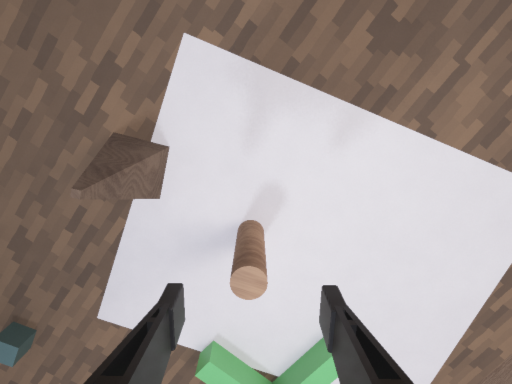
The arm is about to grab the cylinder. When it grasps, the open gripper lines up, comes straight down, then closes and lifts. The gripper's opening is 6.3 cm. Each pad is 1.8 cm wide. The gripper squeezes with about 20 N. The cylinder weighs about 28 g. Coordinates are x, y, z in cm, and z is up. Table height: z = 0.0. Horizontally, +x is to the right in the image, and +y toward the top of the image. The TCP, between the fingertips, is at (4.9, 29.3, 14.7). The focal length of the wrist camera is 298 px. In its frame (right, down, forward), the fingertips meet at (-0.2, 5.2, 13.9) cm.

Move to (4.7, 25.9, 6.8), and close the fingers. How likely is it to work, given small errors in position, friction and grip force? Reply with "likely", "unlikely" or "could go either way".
likely

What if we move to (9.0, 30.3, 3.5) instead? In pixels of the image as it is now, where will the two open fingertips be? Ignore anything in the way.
(265, 208) and (342, 209)

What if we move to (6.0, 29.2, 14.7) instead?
(207, 303) and (341, 305)

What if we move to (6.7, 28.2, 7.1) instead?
(234, 250) and (321, 251)

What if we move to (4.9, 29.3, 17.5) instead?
(167, 348) and (335, 350)
